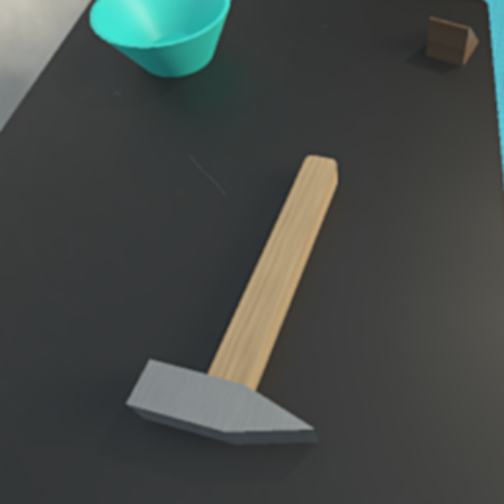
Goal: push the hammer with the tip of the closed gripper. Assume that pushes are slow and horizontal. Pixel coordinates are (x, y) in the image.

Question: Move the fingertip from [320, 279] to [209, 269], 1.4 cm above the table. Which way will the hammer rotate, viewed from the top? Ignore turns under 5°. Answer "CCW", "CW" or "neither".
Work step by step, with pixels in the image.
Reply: In the image, it goes mostly left.
The center of mass is at [221, 389].
The push's line passes above the center of mass.
Pushing left, above the center of mass, turns it counterclockwise.
Answer: CCW
